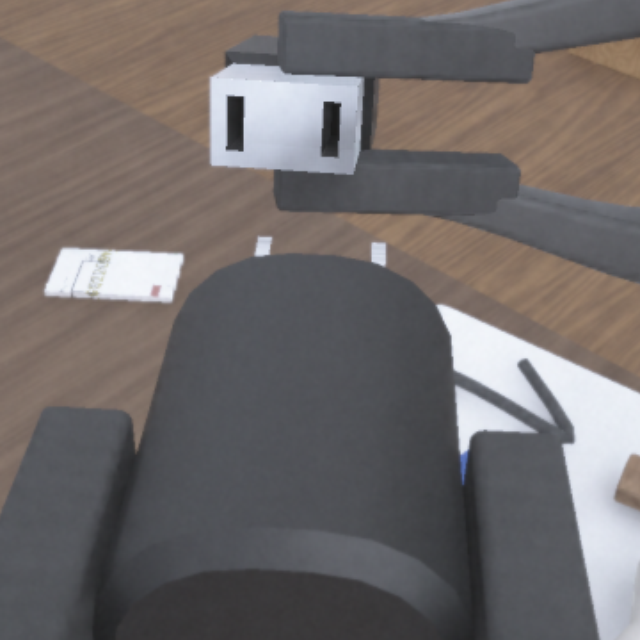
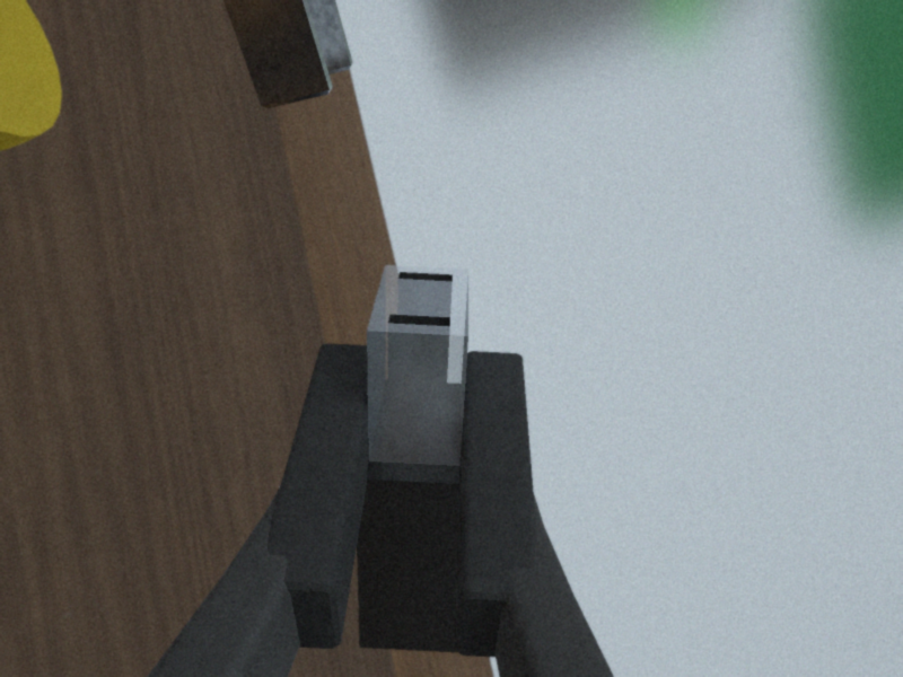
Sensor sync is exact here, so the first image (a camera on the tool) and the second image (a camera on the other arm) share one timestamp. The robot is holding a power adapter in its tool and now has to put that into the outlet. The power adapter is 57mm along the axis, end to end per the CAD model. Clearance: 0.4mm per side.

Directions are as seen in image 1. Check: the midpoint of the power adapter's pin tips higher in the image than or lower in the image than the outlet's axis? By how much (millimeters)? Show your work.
Tip at (321, 262), outlet at (282, 126)
Gap along the axis ≈ 25.2 mm
Pushed straight in, it lands at (336, 212)
Its miss has a component of 84.7 px toward the bottom of the picture
Scale that way ≈ 7.53 px/mm
Offset = 84.7 / 7.53 = 11.2 mm
So: Lower, 11.2 mm
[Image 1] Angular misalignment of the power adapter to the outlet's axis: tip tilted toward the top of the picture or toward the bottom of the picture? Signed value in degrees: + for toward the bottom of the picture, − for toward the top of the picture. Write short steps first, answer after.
Tip at (321, 262)
50 mm back along its center line: (288, 601)
If it were straight, that would be at (263, 454)
The difference has a component of 159.1 px toward the bottom of the picture
At about 11.87 px/mm, that's 159.1 / 11.87 = 13.4 mm
Its back end leans asin(13.4 / 50) = 16° that way, so its tip points toward the top of the picture
So: -16
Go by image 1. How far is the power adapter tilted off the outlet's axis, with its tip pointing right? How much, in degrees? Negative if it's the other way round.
-1
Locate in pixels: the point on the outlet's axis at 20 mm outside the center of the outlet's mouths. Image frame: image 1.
(263, 153)
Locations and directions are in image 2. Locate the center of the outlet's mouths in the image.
(422, 297)
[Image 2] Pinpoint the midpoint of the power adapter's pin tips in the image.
(312, 86)
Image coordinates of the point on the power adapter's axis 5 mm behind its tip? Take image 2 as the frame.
(295, 31)
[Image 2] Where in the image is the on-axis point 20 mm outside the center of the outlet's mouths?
(427, 131)
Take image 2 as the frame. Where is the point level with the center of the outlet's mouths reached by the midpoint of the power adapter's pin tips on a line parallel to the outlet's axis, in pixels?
(323, 320)
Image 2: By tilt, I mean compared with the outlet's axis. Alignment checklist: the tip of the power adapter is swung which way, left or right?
right
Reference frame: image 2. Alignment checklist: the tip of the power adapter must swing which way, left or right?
left
